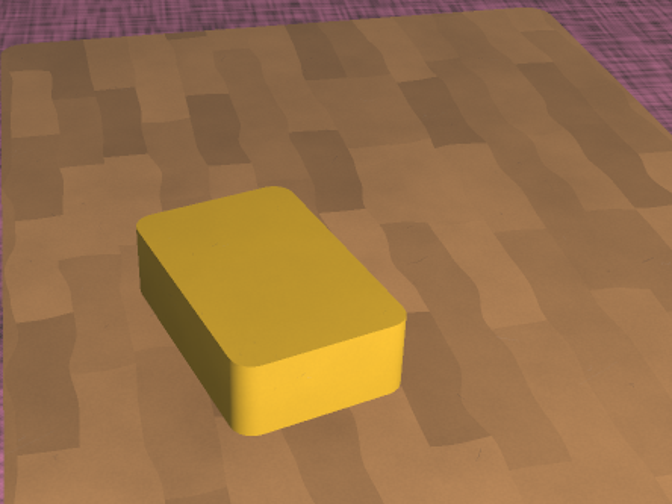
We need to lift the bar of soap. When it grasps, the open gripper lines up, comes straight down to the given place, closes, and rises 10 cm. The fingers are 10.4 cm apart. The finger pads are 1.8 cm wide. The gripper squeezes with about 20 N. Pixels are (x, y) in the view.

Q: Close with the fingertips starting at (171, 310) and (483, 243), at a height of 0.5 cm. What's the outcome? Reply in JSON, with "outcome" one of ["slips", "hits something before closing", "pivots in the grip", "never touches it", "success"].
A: {"outcome": "hits something before closing"}
